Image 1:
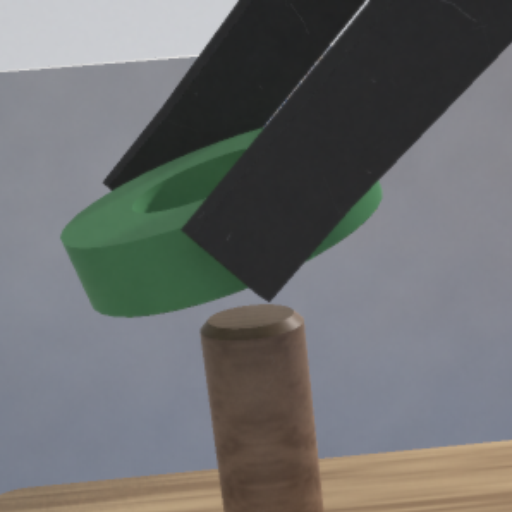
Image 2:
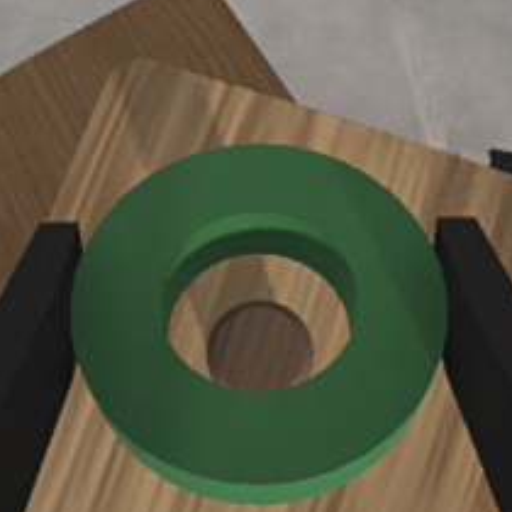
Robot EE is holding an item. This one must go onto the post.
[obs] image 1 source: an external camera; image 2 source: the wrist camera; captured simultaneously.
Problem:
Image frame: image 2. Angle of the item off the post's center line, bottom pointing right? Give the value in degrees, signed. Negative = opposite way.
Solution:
0
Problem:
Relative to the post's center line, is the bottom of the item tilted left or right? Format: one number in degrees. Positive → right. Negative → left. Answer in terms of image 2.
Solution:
0
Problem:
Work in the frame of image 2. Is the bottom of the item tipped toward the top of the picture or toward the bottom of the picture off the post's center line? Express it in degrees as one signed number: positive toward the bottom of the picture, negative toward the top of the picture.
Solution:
+15
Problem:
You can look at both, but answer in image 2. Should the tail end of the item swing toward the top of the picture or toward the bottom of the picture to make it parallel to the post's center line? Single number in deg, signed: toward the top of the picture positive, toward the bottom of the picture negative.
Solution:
-15
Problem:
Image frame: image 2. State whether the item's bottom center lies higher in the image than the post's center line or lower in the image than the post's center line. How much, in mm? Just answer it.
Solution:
Higher, 1.3 mm
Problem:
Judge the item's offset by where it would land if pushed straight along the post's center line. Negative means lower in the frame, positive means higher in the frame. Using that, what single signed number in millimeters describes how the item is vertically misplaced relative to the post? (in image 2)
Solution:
+1.3 mm
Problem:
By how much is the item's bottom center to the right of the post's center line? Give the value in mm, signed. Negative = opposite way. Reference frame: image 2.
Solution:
-0.1
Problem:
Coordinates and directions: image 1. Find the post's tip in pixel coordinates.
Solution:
[250, 316]
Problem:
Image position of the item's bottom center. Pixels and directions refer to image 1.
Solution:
[236, 244]
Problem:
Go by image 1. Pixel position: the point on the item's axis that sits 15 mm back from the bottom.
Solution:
[209, 178]
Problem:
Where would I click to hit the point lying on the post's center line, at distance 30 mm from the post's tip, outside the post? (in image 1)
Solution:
[234, 178]
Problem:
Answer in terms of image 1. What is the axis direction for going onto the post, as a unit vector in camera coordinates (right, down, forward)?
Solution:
[0.09, 0.94, 0.33]
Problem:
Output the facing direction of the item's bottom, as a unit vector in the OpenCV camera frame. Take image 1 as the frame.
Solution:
[0.33, 0.86, 0.40]
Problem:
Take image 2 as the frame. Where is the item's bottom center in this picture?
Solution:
[259, 333]
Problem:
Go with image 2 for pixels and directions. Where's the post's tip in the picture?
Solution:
[259, 352]
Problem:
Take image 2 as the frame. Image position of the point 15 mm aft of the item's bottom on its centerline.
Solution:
[258, 297]
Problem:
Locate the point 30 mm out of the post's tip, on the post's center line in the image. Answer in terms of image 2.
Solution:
[258, 328]
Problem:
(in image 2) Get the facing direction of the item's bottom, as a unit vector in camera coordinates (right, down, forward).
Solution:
[0.02, 0.48, 0.88]
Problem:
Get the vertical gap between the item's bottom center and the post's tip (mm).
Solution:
16.2 mm
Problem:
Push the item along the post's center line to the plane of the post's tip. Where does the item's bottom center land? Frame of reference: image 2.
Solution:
[259, 345]
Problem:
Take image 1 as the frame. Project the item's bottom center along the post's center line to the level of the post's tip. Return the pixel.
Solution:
[245, 317]
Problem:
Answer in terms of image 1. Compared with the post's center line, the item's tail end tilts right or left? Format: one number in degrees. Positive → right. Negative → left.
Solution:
-15
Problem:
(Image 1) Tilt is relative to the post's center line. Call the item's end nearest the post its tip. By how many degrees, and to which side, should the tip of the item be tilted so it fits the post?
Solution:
15° to the left
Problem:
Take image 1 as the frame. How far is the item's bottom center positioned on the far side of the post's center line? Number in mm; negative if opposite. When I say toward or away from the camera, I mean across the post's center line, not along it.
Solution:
-0.4
